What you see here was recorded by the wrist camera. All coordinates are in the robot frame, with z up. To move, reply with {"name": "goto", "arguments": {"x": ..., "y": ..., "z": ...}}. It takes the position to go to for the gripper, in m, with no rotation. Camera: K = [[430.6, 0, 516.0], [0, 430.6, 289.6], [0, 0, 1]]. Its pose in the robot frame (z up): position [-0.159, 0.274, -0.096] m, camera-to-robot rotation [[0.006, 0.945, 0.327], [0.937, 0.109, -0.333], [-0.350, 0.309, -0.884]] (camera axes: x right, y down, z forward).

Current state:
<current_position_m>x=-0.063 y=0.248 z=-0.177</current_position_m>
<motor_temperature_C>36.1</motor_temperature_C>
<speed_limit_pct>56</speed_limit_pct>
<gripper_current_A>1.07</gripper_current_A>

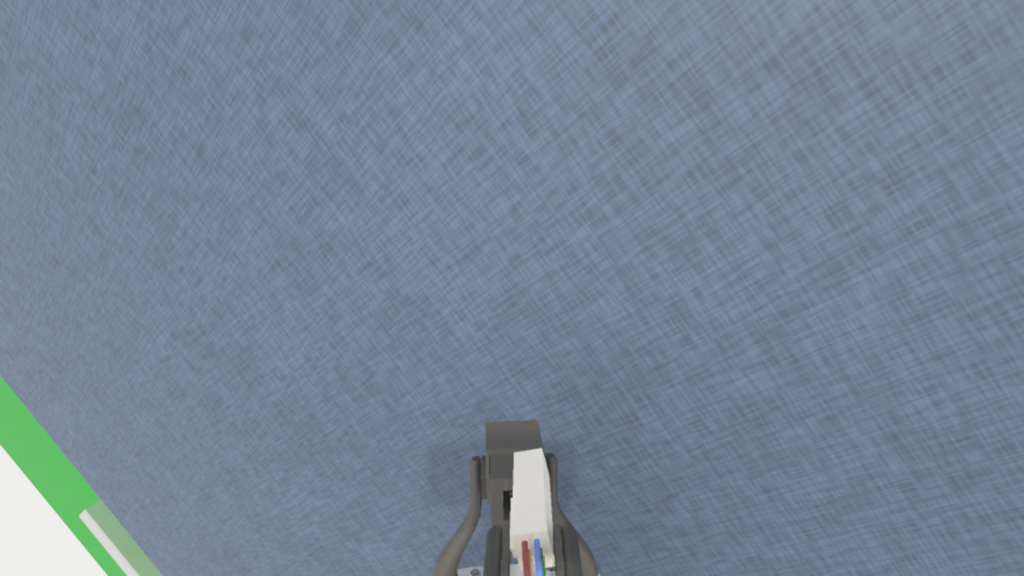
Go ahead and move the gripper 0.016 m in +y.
{"name": "goto", "arguments": {"x": -0.063, "y": 0.264, "z": -0.177}}

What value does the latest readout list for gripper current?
1.07 A
